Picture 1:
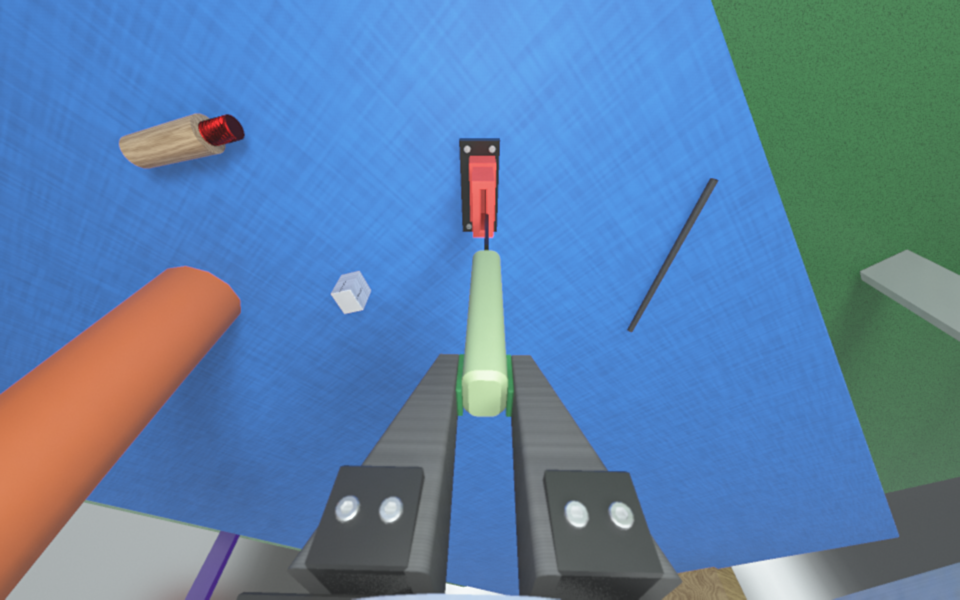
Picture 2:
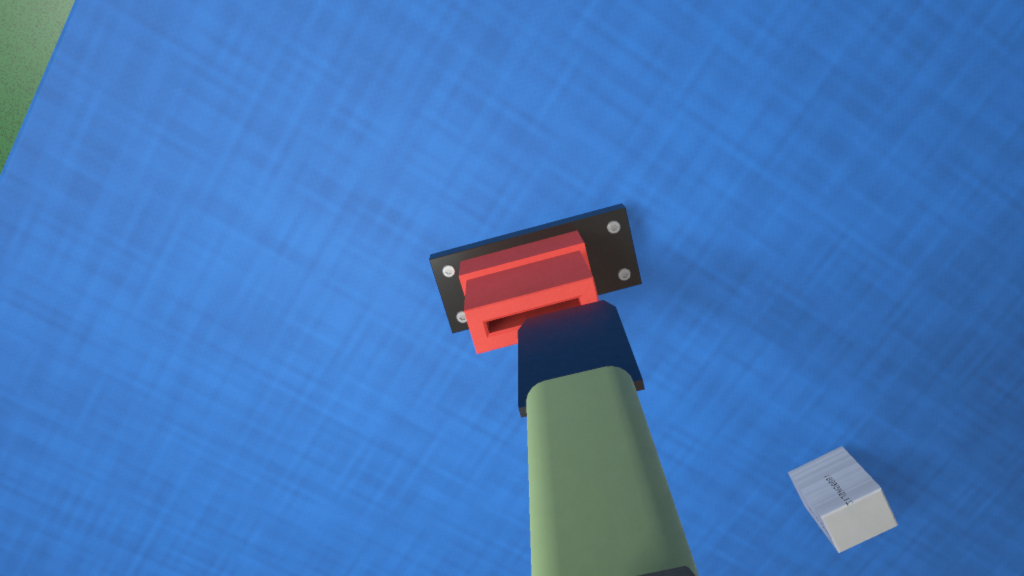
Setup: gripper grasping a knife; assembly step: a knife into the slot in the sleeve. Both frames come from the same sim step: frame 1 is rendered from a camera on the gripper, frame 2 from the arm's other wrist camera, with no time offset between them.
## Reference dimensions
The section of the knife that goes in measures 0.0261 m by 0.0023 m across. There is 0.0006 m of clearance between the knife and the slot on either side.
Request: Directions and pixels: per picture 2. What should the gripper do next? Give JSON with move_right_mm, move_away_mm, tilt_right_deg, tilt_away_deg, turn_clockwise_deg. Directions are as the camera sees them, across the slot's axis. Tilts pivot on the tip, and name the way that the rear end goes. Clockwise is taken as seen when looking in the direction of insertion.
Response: {"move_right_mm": -8.7, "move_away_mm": 2.1, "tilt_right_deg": 3, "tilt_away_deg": -2, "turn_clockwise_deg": 0}

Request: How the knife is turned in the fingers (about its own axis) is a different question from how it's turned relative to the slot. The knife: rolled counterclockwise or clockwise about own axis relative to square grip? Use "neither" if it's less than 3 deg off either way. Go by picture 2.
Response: neither
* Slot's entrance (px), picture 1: [483, 211]
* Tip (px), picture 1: [486, 229]
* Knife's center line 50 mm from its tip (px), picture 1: [486, 269]
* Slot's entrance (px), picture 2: [534, 316]
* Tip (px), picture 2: [565, 311]
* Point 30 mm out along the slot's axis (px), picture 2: [543, 359]
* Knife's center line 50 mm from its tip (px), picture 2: [582, 404]
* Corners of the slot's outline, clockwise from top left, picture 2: [485, 323], [580, 298], [582, 310], [489, 334]
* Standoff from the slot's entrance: 0.77 cm
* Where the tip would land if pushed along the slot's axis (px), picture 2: [562, 301]
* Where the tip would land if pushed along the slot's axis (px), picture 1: [486, 224]
